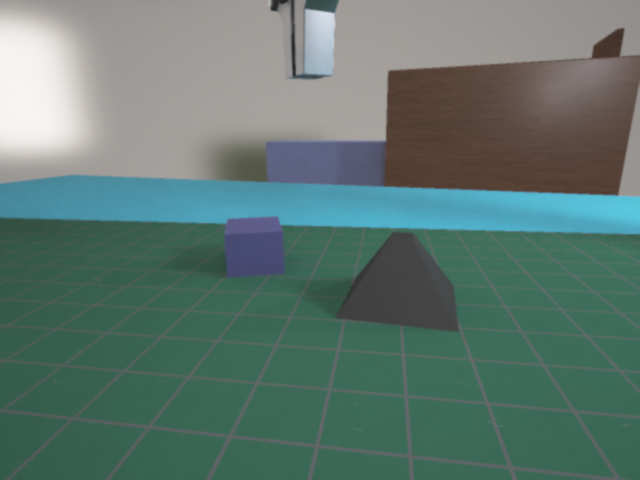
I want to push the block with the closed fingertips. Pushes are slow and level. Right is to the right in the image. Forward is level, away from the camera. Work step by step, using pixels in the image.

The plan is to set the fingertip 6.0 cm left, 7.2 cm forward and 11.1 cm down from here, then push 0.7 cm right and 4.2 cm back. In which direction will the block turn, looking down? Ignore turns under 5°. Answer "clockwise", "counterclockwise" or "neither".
Center of mass: (254, 244)
Path: (240, 234) to (239, 249)
Looking along the push, its line passes 1.1 cm right of the center of mass.
Pushing on the right turns it counterclockwise.
Answer: counterclockwise
